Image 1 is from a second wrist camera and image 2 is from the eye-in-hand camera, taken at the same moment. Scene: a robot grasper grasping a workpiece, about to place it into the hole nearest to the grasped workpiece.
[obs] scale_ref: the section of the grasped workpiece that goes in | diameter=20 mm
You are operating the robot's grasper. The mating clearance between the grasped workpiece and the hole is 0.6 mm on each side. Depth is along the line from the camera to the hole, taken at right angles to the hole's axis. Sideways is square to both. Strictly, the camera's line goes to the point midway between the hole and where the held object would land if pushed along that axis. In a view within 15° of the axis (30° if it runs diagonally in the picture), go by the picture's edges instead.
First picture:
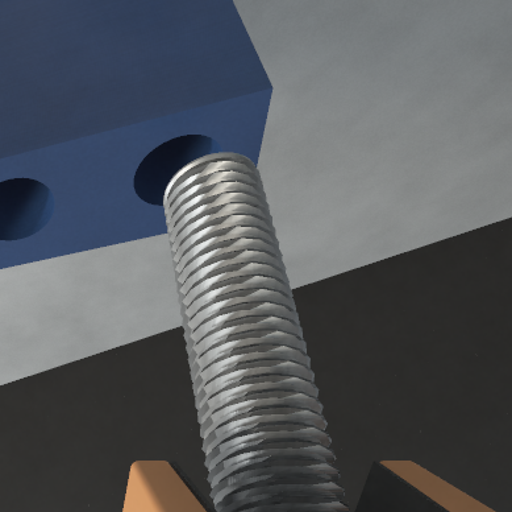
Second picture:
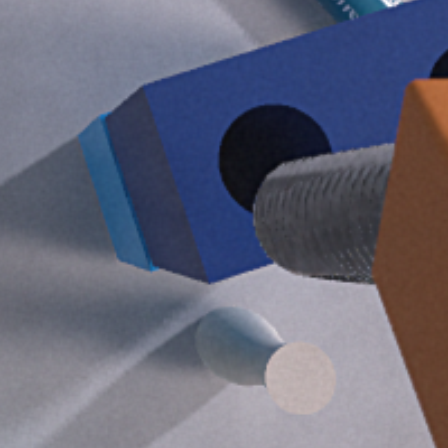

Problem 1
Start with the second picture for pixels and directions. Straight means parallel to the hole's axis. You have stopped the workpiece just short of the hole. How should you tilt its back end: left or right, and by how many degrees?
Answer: Left, 5°
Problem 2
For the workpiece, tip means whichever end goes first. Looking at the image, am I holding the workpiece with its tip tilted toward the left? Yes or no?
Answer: Yes
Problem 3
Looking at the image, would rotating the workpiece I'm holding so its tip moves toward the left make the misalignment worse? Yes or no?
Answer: Yes
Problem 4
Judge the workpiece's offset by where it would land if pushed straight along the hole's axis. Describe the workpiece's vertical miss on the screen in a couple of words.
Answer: Too far down
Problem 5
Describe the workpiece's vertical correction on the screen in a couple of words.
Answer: Move it up
